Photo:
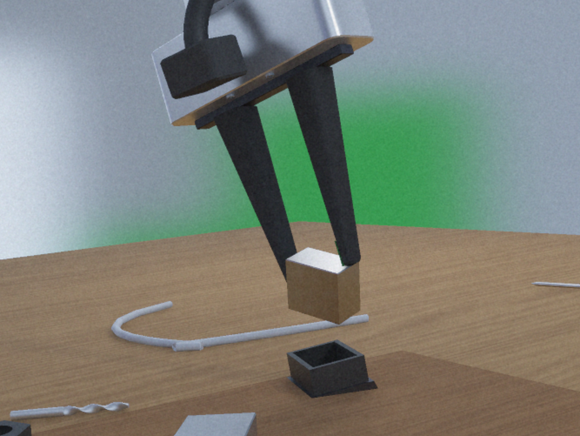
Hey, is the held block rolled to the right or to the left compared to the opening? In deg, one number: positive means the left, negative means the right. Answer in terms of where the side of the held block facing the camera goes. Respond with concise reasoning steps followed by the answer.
Across its leading end, its midline runs from (300, 302) to (349, 318)
Matched to the opening, that would run from (314, 297) to (334, 323)
So it's rolled about 34° to the right
Answer: -34
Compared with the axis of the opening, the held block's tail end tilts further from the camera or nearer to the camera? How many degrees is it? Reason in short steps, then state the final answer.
If it were straight, the held block would be seen about 78° from end-on
It's seen about 63° from end-on
Its tail end leans 78 - 63 = 15° nearer to the camera, so its leading end points further from the camera
Answer: nearer, 15 deg
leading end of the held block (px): (324, 310)
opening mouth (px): (324, 353)
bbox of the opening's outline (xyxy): [292, 341, 357, 367]
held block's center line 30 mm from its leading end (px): (322, 263)
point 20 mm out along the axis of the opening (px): (317, 321)
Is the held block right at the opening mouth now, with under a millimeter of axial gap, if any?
no
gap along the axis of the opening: 26.4 mm
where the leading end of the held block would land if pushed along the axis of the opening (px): (332, 353)
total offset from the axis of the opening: 6.0 mm
